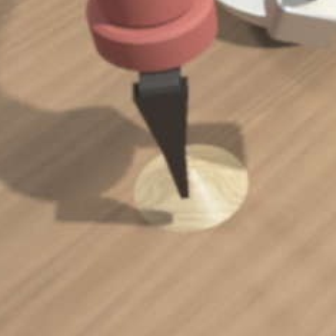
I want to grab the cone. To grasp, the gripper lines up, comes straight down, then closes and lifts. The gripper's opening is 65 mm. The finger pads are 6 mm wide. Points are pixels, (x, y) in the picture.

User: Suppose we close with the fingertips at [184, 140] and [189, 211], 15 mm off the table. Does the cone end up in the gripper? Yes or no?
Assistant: No
